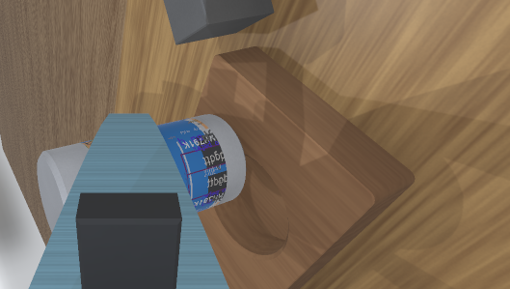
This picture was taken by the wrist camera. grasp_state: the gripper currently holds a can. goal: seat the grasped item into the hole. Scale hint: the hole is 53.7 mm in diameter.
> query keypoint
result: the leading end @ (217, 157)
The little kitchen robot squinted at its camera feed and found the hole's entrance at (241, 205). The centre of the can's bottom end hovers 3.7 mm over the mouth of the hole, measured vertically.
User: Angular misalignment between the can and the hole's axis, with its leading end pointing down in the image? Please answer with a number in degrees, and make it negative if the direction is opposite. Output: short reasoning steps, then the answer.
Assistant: Leading end at (217, 157)
50 mm back along its center line: (128, 182)
If it were straight, that would be at (130, 188)
The difference has a component of 6.1 px up in the image
At about 2.24 px/mm, that's 6.1 / 2.24 = 2.7 mm
Its back end leans asin(2.7 / 50) = 3° that way, so its leading end points down in the image
Answer: 3
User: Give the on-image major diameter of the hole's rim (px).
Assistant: 111
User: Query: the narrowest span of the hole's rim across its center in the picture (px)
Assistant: 66
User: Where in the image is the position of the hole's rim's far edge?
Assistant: (213, 213)
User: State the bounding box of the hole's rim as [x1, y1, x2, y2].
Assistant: [206, 154, 284, 256]
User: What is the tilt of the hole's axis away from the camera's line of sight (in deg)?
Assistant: 54
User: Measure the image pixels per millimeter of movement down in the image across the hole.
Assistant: 2.1
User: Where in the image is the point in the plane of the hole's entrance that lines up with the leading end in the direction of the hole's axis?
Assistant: (223, 155)
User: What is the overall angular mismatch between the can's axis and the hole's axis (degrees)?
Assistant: 3
